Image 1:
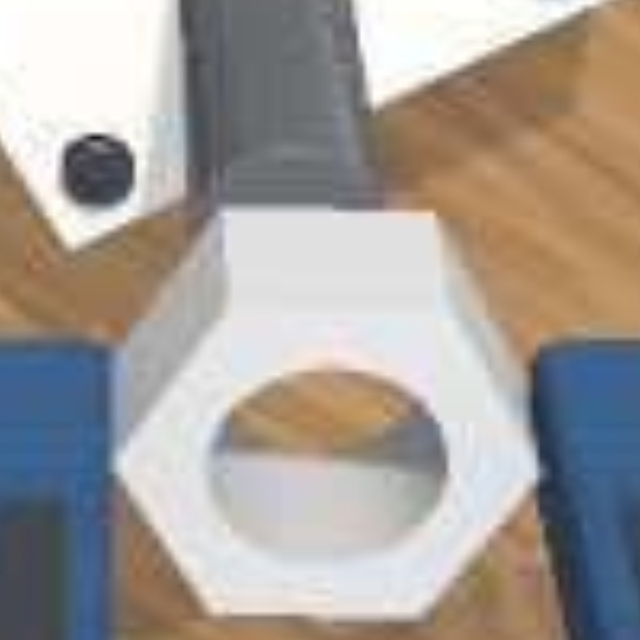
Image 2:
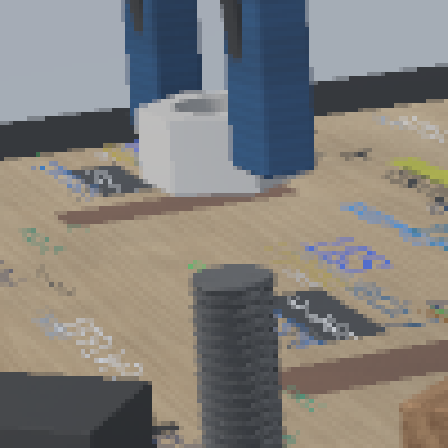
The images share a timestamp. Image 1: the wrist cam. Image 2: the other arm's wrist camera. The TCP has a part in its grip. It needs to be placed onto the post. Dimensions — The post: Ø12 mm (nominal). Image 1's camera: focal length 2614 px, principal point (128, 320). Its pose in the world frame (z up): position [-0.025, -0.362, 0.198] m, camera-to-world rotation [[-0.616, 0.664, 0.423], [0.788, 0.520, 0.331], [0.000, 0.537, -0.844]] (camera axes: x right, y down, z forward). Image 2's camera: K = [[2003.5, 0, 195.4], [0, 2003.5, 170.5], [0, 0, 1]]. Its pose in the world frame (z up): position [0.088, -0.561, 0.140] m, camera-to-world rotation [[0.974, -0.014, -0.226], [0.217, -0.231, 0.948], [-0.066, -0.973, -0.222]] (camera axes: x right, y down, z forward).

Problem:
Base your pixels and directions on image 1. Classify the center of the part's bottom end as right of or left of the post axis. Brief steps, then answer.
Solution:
Leading end at (315, 359), post at (289, 235)
Gap along the axis ≈ 13.3 mm
Pushed straight on, it lands at (301, 234)
Its miss has a component of 12.6 px right
Scale that way ≈ 17.06 px/mm
Offset = 12.6 / 17.06 = 0.7 mm
Answer: right
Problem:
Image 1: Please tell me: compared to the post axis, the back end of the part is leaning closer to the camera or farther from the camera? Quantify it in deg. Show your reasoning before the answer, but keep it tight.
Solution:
Leading end at (315, 359)
10 mm back along its center line: (327, 466)
If it were straight, that would be at (327, 466)
The difference has a component of 0.0 px closer to the camera
At about 15.84 px/mm, that's 0.0 / 15.84 = 0.0 mm
Its back end leans asin(0.0 / 10) = 0° that way
Answer: 0 degrees
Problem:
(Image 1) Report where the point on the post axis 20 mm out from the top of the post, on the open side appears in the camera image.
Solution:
(308, 430)
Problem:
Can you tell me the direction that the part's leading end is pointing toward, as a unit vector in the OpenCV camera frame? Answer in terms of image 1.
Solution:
[0.00, -0.54, 0.84]
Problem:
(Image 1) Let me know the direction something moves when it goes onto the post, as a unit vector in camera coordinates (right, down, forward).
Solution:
[0.00, -0.54, 0.84]
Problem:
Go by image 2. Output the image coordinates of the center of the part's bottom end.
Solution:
(223, 178)
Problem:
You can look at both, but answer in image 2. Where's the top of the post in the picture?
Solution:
(231, 275)
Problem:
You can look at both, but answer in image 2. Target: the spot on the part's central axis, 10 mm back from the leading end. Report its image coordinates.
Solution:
(218, 105)
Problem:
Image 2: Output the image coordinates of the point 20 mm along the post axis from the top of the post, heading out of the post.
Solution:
(222, 130)
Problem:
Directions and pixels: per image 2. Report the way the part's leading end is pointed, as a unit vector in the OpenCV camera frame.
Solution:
[0.07, 0.97, 0.22]
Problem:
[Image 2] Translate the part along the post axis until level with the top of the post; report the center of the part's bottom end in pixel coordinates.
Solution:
(229, 274)
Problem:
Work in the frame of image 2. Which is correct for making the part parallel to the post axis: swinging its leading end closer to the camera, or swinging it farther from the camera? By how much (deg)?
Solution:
0 degrees
